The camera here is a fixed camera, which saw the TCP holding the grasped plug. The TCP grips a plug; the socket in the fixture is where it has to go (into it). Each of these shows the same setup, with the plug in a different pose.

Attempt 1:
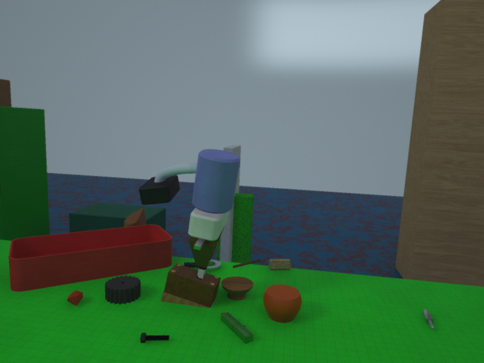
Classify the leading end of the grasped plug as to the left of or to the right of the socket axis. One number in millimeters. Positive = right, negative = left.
1.7
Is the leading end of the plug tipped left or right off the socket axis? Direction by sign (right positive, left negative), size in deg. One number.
4

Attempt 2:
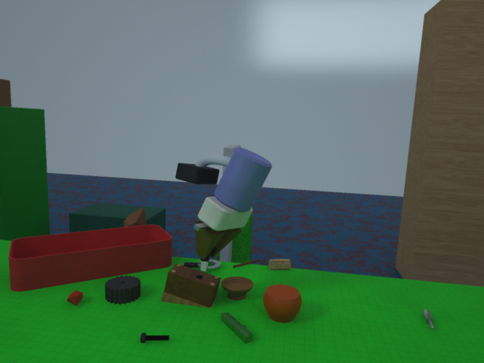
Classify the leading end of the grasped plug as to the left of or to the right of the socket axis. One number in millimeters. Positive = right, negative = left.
3.7
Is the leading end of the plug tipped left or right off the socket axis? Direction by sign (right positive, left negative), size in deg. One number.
9

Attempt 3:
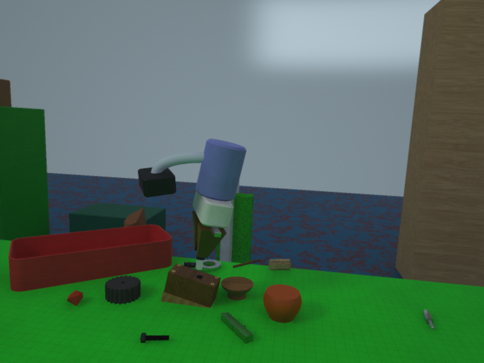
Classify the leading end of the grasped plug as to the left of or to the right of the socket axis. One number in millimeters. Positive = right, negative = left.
-3.5
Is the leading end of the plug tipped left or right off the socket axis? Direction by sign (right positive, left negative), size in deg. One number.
8

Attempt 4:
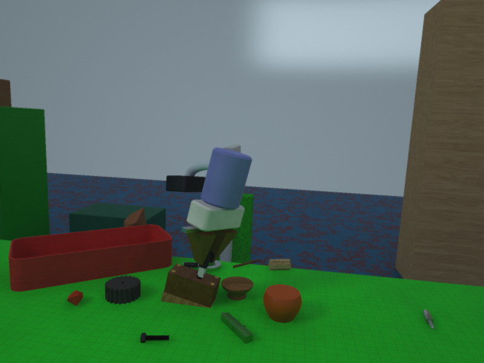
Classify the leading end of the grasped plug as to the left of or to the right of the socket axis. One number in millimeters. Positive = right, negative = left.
1.7
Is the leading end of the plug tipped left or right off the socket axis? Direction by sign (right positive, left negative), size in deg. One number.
2

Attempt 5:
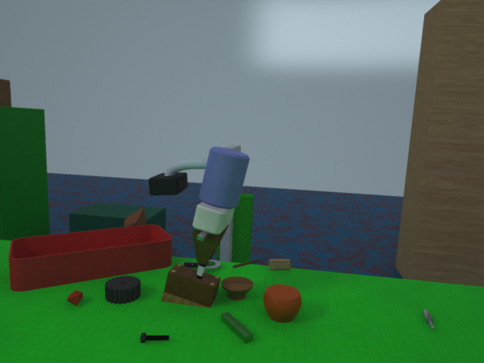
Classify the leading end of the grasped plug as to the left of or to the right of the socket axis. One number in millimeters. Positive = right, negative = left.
0.0
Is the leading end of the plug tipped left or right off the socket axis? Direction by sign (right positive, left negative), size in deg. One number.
0

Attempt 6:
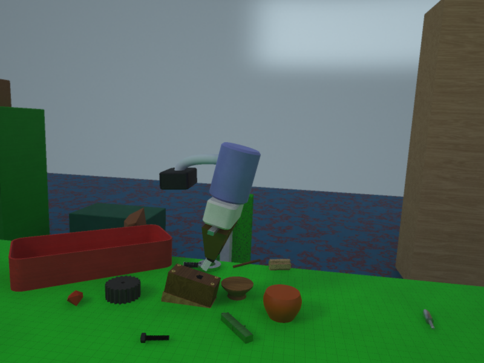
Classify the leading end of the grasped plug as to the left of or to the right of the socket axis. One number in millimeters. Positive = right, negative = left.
3.1
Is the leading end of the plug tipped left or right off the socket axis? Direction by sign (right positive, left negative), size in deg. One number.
-18

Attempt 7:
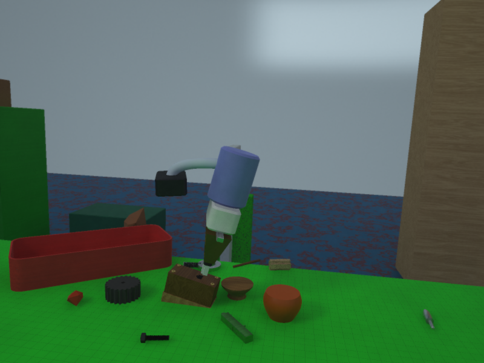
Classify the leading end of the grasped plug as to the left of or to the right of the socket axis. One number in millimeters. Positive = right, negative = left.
5.2
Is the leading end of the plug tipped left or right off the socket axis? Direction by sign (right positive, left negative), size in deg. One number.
-3

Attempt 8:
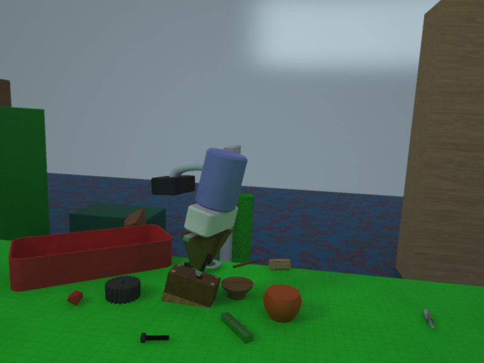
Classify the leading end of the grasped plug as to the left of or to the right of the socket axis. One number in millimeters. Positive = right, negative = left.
-2.4
